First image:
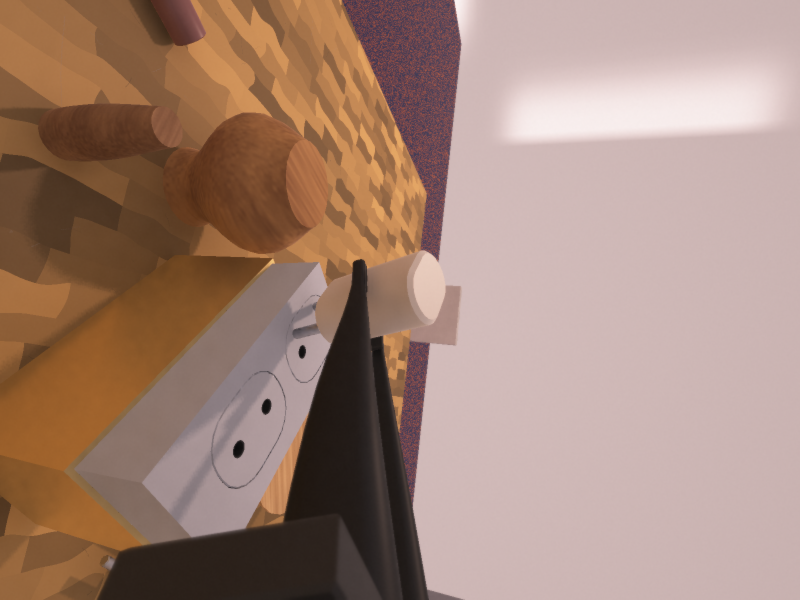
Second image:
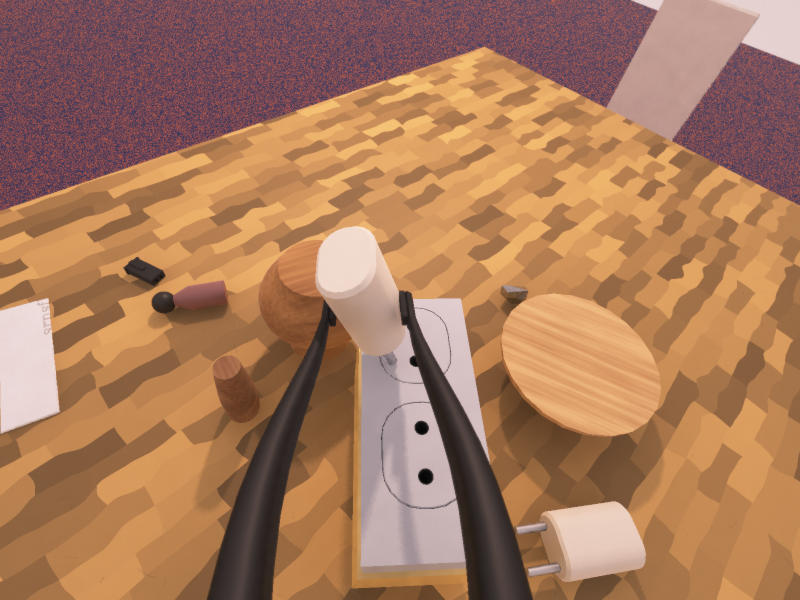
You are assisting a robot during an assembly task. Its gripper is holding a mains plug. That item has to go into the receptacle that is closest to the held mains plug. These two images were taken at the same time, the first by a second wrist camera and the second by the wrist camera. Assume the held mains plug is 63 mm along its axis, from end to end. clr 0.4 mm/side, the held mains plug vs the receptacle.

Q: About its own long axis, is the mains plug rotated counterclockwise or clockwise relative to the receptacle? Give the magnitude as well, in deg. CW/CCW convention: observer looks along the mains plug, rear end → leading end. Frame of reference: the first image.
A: 0°

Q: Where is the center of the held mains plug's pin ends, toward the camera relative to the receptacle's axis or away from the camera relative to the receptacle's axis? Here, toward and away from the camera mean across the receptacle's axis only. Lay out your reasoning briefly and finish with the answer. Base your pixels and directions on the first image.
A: The first image: leading end at [305, 320], receptacle at [311, 337]
The second image: leading end at [391, 343], receptacle at [414, 343]
Let g be the gap along the axis, d the offset away from the first image's camera, and s the offset downward in the first image
s ≈ -7.8 mm
In the first image it looks -3.0 mm out along the axis: 0.86 g + 0.51 d + 0.01 s = -3.0
In the second image it looks -10.3 mm across the axis (right is positive): 0.48 d + 0.88 s = -10.3
Solving: g = 0.8 mm, d = -7.2 mm
Answer: toward

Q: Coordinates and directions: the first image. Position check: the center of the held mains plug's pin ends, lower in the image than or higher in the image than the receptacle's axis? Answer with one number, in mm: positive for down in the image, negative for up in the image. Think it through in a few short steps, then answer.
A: Leading end at [305, 320], receptacle at [311, 337]
Gap along the axis ≈ 0.9 mm
Pushed straight in, it lands at [303, 320]
Its miss has a component of 17.4 px up in the image
Scale that way ≈ 2.23 px/mm
Offset = 17.4 / 2.23 = 7.8 mm
Answer: -7.8

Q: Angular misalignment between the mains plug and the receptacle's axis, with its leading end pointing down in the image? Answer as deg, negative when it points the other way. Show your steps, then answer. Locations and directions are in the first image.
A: Leading end at [305, 320]
50 mm back along its center line: [400, 293]
If it were straight, that would be at [414, 322]
The difference has a component of 27.1 px up in the image
At about 2.55 px/mm, that's 27.1 / 2.55 = 10.6 mm
Its rear end leans asin(10.6 / 50) = 12° that way, so its leading end points down in the image
Answer: +12

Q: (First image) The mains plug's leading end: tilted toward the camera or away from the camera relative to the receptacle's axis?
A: away

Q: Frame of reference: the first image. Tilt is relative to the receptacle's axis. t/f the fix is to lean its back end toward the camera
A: false
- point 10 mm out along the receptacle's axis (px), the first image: [331, 338]
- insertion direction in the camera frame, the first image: [-0.94, 0.00, 0.34]
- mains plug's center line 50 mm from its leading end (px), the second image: [356, 280]
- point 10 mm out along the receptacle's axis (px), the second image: [416, 331]
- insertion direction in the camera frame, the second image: [-0.04, 0.61, 0.79]
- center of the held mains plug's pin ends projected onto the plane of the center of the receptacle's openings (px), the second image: [391, 344]
